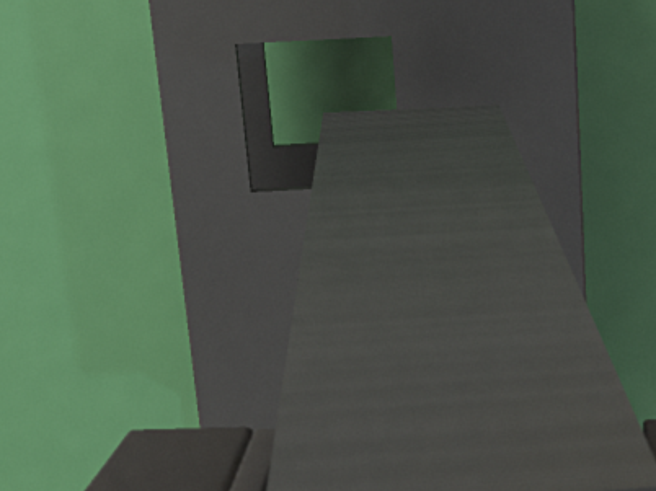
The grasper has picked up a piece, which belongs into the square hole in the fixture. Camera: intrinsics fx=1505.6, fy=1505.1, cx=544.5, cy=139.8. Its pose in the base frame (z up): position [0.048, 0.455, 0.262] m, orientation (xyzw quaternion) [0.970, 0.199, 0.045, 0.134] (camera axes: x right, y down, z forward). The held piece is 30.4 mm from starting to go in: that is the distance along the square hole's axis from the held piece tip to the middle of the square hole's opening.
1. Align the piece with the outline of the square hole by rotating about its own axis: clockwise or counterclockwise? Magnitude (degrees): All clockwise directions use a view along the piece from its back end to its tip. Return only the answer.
counterclockwise, 1°
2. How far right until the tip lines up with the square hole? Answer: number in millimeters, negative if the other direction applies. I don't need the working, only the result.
-15.0
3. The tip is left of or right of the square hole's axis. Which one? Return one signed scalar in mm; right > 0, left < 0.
+15.0
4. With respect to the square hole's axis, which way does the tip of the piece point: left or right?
left
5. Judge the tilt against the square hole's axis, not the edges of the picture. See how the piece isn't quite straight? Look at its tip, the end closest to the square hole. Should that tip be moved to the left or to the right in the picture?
Right
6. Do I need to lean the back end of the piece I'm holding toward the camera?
No.
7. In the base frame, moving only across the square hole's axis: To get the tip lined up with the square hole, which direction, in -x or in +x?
-x
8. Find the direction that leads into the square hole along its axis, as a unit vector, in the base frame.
[0.00, 0.00, -1.00]
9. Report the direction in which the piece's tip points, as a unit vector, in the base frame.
[-0.05, -0.09, -0.99]
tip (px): (415,193)
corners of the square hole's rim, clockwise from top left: (235,44), (391,36), (402,184), (250,192)
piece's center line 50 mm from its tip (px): (431,326)
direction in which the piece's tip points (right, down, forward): [-0.11, -0.21, 0.97]
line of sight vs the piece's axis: 14°
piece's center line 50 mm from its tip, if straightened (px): (389,361)
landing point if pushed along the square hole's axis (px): (425,127)
